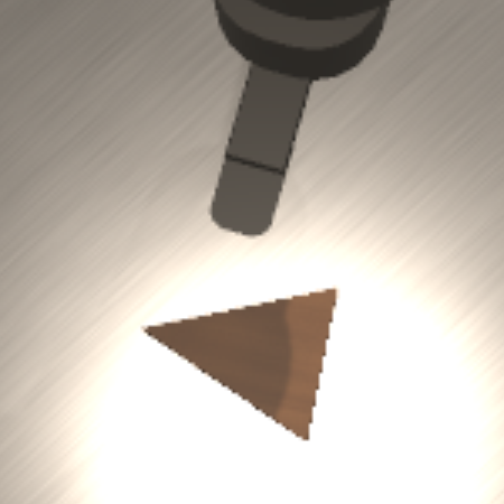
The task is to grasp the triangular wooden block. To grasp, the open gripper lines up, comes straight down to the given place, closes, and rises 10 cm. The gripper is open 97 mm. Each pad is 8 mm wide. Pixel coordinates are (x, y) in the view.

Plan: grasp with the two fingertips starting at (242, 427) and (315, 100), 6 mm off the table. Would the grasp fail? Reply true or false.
false
